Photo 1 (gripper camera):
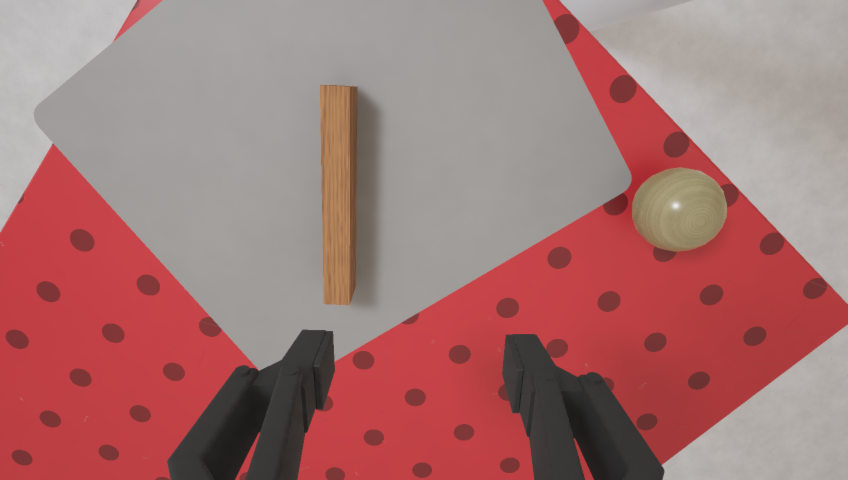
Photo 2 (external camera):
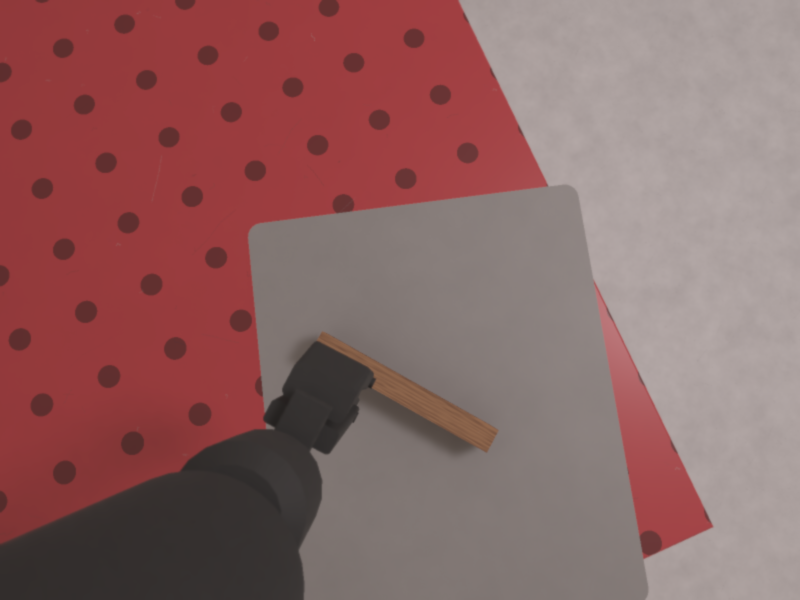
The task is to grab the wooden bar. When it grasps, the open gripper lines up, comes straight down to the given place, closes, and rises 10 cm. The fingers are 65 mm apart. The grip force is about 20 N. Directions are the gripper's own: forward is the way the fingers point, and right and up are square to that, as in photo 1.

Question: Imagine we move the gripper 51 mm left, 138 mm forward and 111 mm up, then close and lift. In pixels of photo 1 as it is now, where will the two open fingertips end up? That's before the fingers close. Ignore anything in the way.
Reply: (282, 55) and (392, 58)

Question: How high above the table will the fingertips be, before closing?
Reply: 9 mm

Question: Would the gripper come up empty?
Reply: Yes

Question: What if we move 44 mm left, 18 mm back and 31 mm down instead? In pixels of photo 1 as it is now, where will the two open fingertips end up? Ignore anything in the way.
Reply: (208, 447) and (384, 451)

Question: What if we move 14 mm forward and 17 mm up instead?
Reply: (339, 295) and (500, 298)

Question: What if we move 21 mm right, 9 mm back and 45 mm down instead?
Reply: (388, 463) and (552, 466)

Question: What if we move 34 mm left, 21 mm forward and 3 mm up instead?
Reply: (264, 315) and (417, 318)
